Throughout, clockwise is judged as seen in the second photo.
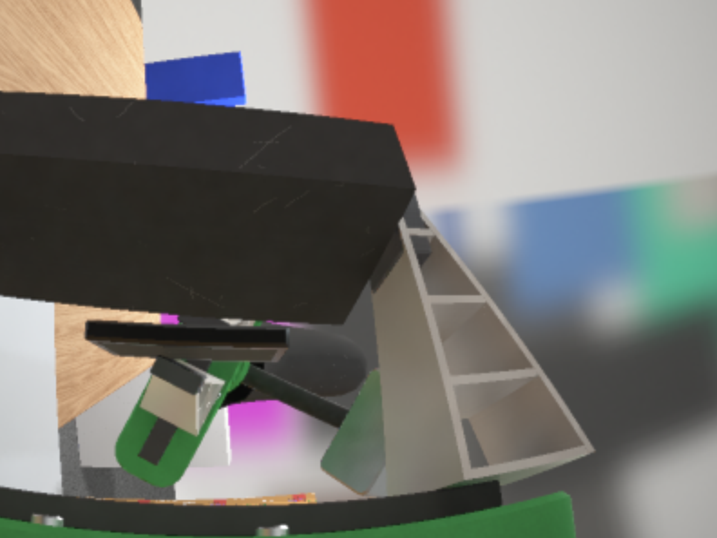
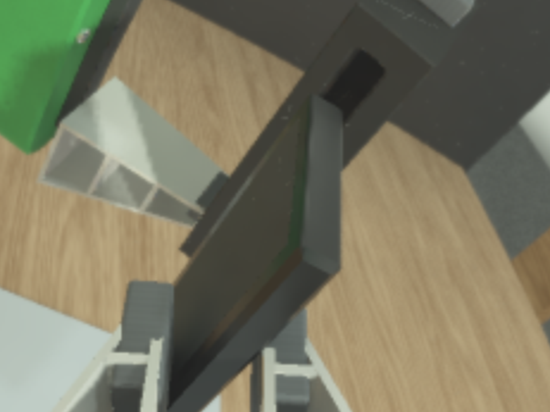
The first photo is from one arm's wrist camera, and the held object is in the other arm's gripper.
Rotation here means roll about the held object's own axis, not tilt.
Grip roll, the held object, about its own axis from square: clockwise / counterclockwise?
Clockwise

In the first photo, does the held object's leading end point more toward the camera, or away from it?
Toward

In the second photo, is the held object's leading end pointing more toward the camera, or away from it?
Away
